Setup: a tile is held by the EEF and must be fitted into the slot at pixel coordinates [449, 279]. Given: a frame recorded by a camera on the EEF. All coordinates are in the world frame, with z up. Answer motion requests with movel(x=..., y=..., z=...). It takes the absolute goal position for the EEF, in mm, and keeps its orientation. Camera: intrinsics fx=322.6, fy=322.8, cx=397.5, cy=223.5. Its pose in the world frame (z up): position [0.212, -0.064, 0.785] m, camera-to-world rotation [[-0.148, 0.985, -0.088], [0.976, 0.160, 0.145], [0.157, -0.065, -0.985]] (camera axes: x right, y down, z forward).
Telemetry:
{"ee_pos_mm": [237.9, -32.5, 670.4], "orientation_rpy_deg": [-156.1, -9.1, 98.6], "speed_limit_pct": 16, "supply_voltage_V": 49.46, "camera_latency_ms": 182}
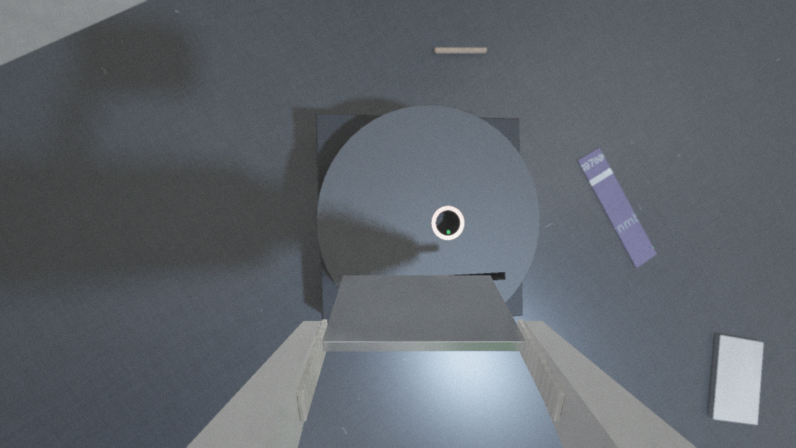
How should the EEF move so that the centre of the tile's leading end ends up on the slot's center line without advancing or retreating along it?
movel(x=239.8, y=-6.8, z=669.8)
